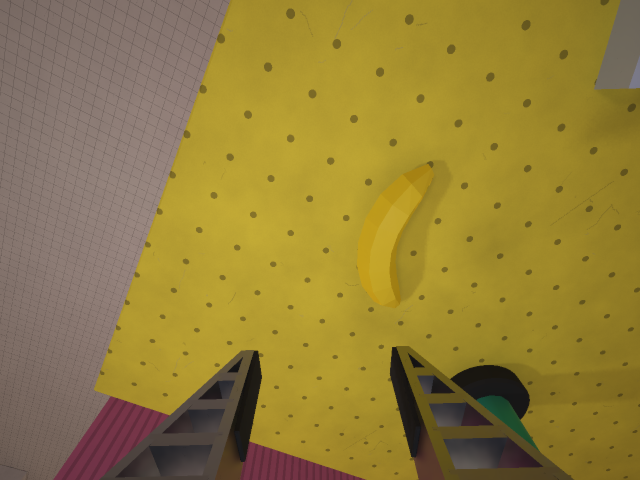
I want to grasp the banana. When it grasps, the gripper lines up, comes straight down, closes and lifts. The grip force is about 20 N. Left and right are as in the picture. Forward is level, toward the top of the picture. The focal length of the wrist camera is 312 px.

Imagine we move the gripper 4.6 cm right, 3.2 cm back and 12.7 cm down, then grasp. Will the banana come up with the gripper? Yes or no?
No

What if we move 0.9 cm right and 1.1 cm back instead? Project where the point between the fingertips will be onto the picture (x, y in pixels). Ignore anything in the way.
(347, 382)

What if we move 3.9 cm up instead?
(328, 473)

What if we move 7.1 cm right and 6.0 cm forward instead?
(561, 213)

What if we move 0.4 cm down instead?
(325, 354)
